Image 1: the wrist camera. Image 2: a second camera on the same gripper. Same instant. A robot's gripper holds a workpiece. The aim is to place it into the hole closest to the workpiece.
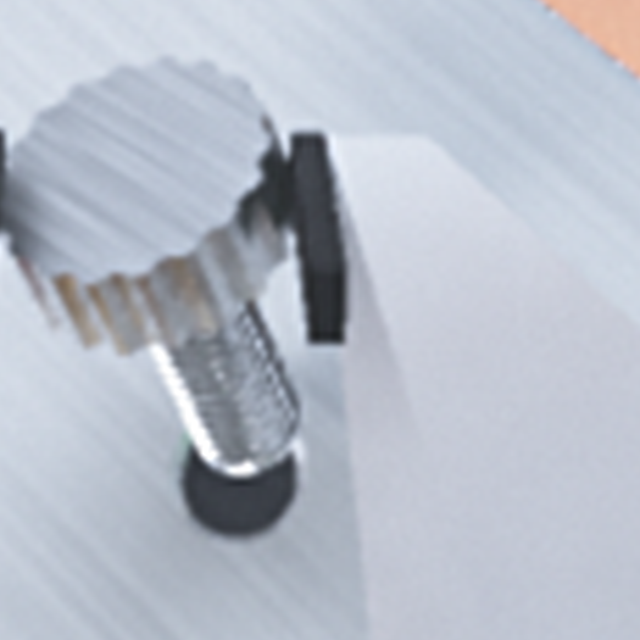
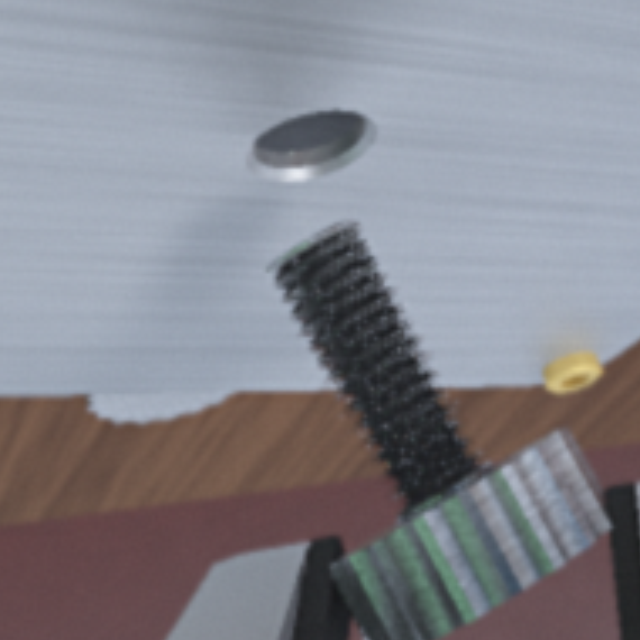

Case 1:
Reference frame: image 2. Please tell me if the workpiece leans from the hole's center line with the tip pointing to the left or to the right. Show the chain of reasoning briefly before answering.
Tip at (312, 243)
20 mm back along its center line: (447, 495)
If it were straight, that would be at (379, 513)
The difference has a component of 71.2 px to the right
At about 14.81 px/mm, that's 71.2 / 14.81 = 4.8 mm
Its back end leans asin(4.8 / 20) = 14° that way, so its tip points to the left
Answer: Left
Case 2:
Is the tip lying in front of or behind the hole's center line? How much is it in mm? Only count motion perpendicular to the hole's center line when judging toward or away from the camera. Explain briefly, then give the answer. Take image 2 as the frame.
Image 2: tip at (312, 243), hole at (311, 146)
Image 1: tip at (252, 428), hole at (238, 473)
Let g be the gap along the axis, d the offset away from image 2's camera, and s the offset to the right in image 2
s ≈ -1.7 mm
In image 2 it looks 6.8 mm out along the axis: 0.88 g + 0.47 d = 6.8
In image 1 it looks 2.5 mm out along the axis: 0.34 g + 0.85 d + 0.4 s = 2.5
Solving: g = 7.3 mm, d = 0.8 mm
Answer: 0.8 mm behind
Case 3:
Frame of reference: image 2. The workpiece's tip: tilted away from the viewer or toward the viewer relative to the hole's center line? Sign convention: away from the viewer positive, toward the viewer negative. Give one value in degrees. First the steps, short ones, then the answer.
If it were straight, the workpiece would be seen about 65° from end-on
It's seen about 82° from end-on
Its back end leans 82 - 65 = 17° away from the viewer, so its tip points toward the viewer
Answer: -17
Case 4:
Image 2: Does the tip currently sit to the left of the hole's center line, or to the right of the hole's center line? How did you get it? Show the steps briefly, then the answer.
Tip at (312, 243), hole at (311, 146)
Gap along the axis ≈ 7.2 mm
Pushed straight in, it lands at (290, 157)
Its miss has a component of 23.4 px to the left
Scale that way ≈ 13.46 px/mm
Offset = 23.4 / 13.46 = 1.7 mm
Answer: Left
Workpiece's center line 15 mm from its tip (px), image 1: (186, 287)
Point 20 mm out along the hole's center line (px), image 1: (205, 369)
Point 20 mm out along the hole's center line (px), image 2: (377, 398)
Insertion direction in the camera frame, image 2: [-0.26, -0.80, 0.54]
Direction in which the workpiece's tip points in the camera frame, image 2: [-0.49, -0.84, 0.24]
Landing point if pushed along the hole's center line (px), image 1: (263, 464)
